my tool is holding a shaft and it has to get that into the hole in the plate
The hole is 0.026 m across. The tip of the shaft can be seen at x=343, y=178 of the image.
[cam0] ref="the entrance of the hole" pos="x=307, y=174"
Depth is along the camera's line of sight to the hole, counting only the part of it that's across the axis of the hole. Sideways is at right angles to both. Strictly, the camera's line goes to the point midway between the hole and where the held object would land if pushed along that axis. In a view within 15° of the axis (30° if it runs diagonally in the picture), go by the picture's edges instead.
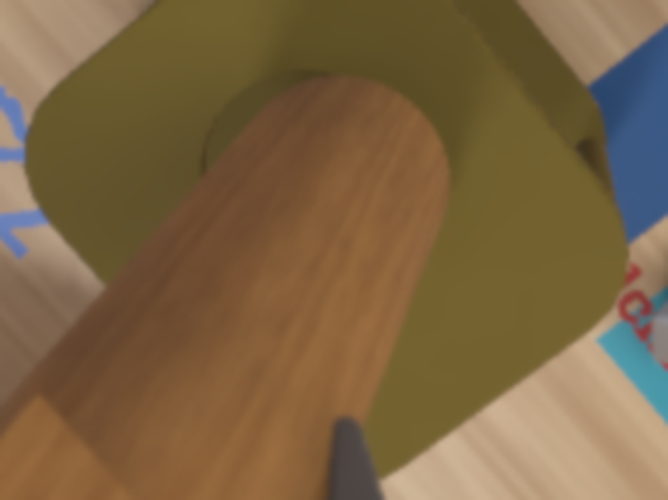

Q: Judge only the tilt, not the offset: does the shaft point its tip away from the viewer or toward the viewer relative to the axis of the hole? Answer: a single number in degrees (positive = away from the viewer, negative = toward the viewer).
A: -3
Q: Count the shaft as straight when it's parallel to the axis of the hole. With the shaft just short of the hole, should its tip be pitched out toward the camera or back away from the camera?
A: Back away from the camera
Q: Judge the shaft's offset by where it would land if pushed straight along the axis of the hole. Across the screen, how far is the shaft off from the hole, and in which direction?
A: 4.2 mm to the right
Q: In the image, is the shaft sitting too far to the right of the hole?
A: Yes
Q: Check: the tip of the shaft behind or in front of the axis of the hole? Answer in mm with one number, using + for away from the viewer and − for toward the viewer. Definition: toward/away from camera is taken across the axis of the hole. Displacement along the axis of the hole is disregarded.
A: -1.9
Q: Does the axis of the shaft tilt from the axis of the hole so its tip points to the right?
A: yes
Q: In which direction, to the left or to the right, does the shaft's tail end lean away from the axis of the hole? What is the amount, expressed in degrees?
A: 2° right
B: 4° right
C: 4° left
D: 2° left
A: C
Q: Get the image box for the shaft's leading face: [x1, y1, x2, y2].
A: [239, 75, 449, 278]
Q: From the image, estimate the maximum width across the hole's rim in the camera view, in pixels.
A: 215 px
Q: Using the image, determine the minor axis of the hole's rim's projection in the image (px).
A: 203 px
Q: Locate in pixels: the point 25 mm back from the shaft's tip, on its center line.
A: x=300, y=250
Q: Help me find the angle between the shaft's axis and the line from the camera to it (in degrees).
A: 21°
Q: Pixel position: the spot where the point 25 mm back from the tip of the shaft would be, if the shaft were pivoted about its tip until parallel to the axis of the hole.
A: x=319, y=246
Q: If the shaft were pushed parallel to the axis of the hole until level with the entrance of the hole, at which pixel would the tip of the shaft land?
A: x=345, y=173
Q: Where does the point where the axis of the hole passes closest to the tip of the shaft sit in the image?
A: x=305, y=179
